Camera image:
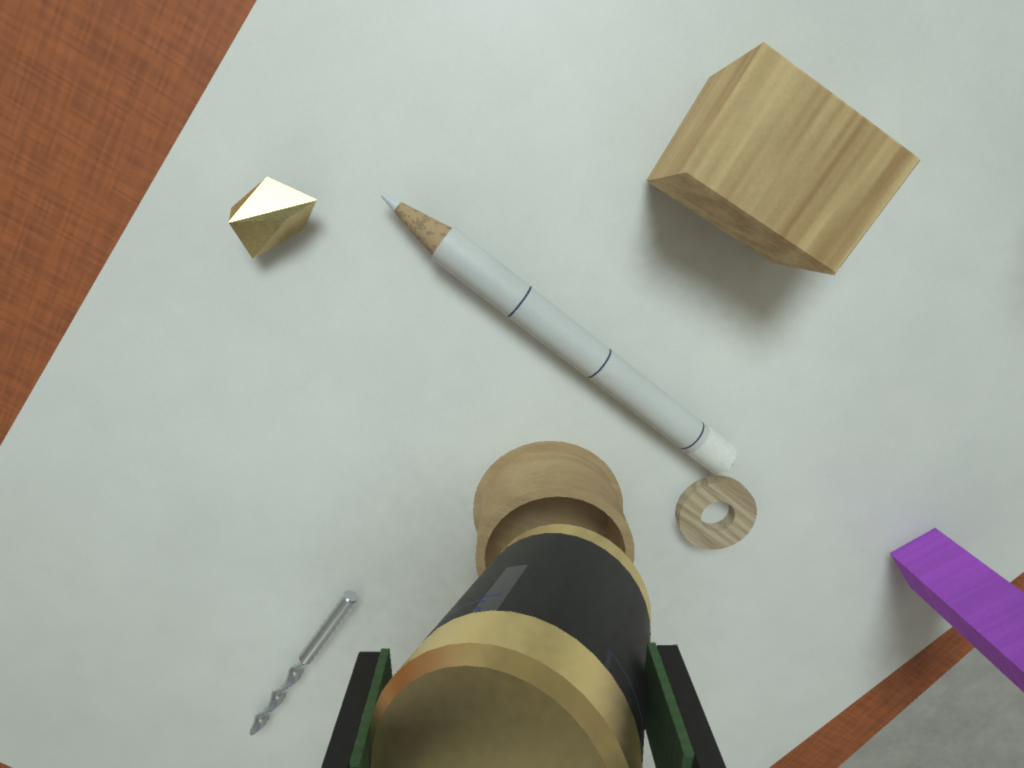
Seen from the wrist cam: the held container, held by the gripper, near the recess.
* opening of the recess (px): [555, 558]
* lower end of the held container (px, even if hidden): [567, 602]
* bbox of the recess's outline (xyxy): [484, 496, 625, 615]
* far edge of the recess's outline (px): [564, 614]
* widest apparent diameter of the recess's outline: 141 px
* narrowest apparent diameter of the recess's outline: 118 px
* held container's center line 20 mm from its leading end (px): [548, 647]
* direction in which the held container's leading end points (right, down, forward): [0.28, -0.03, 0.96]
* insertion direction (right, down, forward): [-0.03, -0.31, 0.95]
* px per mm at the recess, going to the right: 3.5

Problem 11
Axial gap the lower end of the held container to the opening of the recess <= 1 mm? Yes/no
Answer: no
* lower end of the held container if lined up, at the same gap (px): [564, 621]
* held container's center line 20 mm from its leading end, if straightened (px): [579, 674]
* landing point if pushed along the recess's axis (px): [557, 542]

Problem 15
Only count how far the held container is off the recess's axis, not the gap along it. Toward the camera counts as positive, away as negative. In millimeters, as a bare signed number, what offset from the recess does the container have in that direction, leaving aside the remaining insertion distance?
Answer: 5

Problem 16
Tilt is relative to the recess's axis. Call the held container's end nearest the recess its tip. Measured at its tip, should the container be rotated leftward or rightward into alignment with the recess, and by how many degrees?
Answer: Leftward, 15°

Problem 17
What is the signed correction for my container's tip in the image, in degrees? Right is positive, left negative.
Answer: -15°

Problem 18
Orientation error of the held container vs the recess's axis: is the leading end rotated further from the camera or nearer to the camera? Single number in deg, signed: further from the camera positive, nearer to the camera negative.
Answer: 19

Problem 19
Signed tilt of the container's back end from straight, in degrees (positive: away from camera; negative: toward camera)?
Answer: -19°
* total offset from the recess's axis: 0.5 cm
